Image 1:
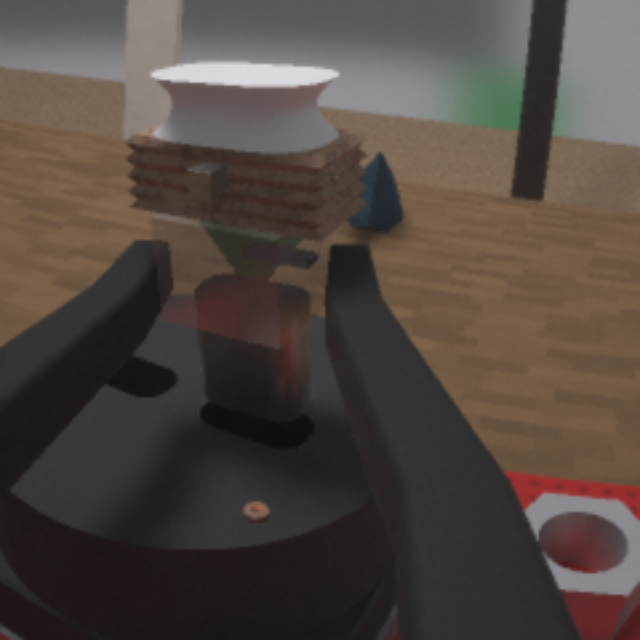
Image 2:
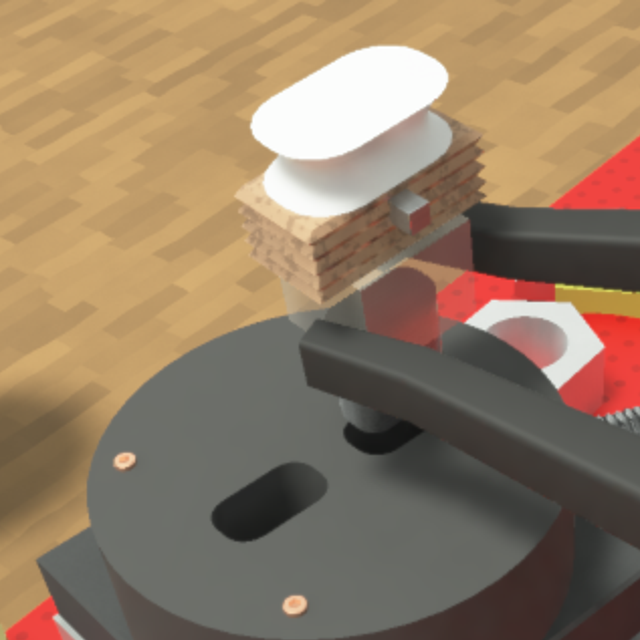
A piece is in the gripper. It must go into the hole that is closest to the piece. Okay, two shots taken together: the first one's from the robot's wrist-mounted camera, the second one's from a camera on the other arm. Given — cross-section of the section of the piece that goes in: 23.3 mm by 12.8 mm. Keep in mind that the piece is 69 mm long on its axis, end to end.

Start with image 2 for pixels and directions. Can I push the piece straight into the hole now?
No. Swing the piece's top 4 deg away from the camera, pivoting on its tip. Then slide it straight in.
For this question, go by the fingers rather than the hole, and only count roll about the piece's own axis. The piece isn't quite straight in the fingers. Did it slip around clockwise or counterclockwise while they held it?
It slipped around clockwise, 22 degrees.
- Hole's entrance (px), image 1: (256, 419)
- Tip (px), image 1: (258, 398)
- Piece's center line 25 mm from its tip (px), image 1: (251, 294)
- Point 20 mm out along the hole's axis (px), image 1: (258, 340)
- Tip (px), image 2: (394, 397)
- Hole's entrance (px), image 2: (398, 418)
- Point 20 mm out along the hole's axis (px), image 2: (389, 342)
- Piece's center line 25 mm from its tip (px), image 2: (380, 304)
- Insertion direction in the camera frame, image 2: [0.09, 0.66, 0.75]
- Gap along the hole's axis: 5.2 mm
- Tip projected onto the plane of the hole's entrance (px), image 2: (396, 416)
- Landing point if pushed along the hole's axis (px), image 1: (258, 418)
